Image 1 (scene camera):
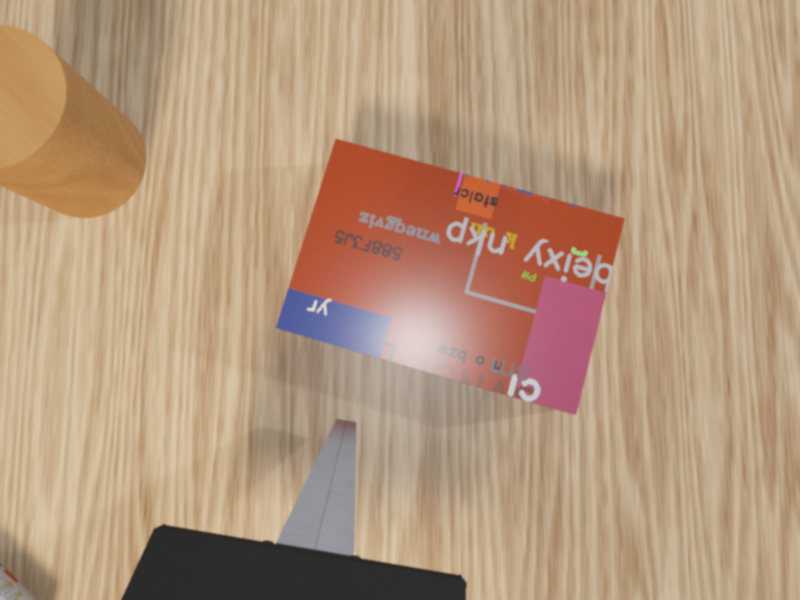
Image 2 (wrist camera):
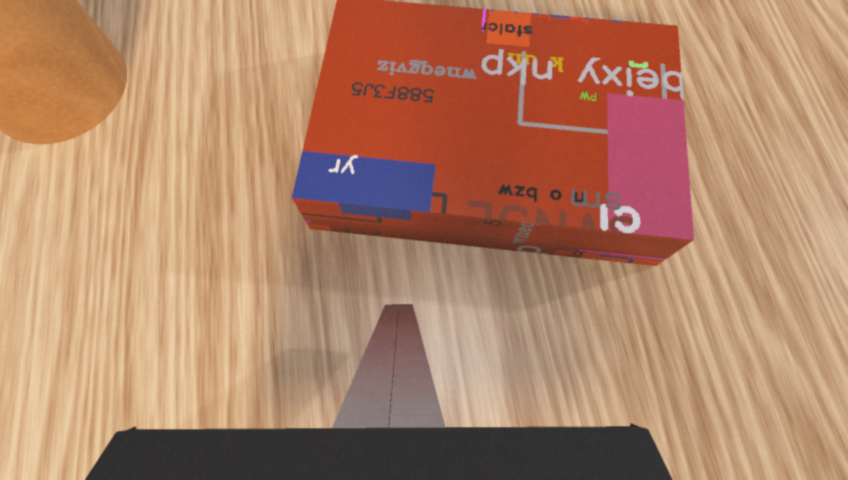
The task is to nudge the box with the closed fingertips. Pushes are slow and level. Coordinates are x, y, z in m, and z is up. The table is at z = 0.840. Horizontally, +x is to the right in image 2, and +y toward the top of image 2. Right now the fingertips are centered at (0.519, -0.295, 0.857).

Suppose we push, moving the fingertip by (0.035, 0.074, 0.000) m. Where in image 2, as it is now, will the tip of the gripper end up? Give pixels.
(484, 144)

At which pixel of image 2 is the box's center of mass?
(492, 127)

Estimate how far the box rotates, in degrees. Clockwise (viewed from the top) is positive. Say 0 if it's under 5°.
0

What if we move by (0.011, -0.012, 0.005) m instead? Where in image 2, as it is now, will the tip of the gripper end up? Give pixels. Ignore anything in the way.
(427, 344)
